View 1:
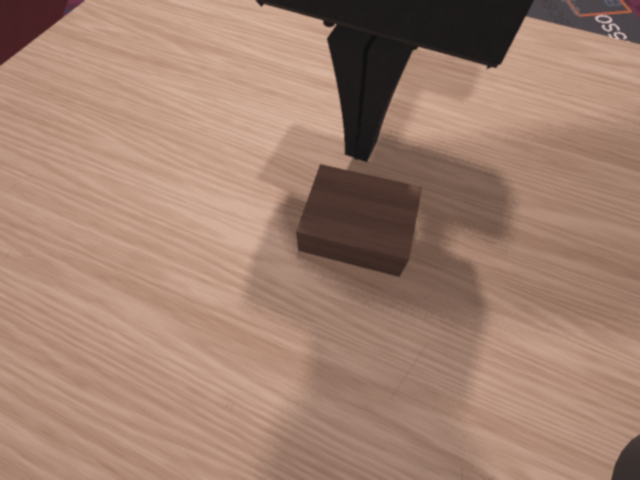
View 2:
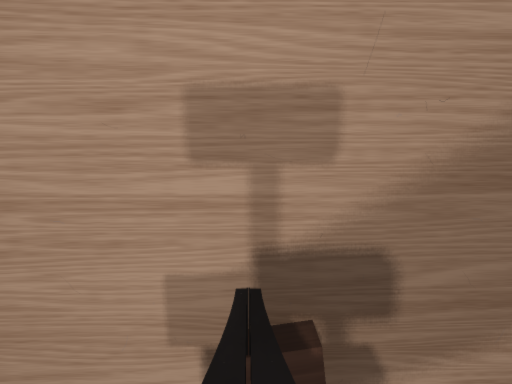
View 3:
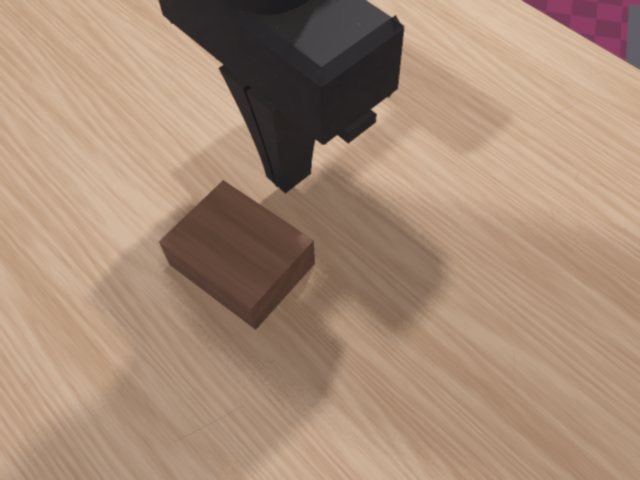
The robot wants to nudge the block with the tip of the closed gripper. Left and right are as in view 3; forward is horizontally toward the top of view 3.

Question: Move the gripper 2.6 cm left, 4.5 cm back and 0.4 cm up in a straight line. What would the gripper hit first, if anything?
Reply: The block
